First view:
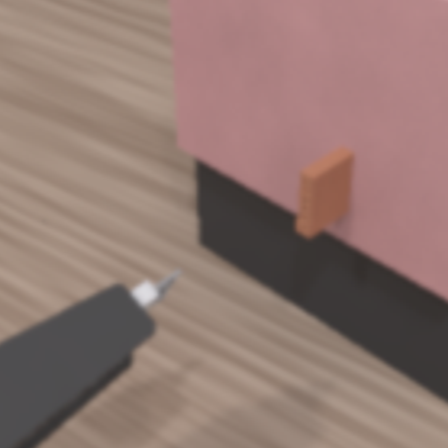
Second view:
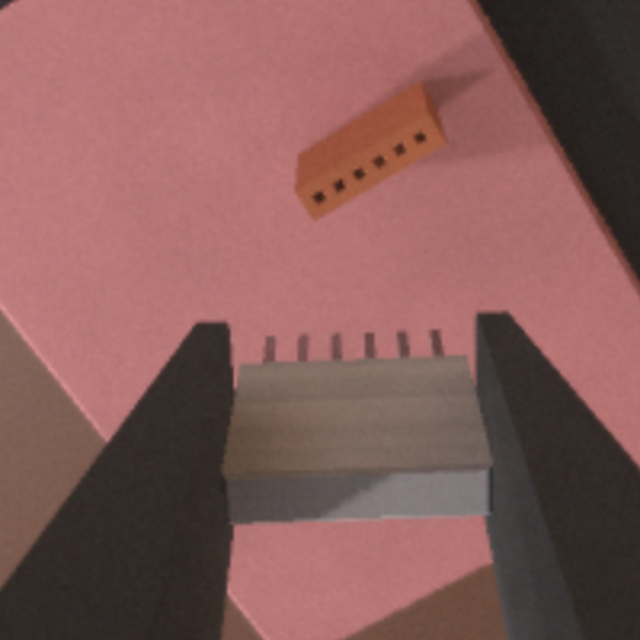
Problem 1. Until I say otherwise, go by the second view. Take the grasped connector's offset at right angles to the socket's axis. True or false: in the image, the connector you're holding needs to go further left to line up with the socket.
False

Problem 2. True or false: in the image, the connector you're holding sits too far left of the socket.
True

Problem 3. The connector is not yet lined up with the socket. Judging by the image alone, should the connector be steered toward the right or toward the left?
Toward the right

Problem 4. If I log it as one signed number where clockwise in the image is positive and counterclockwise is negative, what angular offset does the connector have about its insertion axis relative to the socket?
30°

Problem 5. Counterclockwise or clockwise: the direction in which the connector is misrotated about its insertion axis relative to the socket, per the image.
clockwise

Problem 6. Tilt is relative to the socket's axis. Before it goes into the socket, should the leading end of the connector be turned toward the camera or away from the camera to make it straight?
toward

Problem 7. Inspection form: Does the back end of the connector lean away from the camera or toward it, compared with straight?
The back end leans 2° toward the camera.
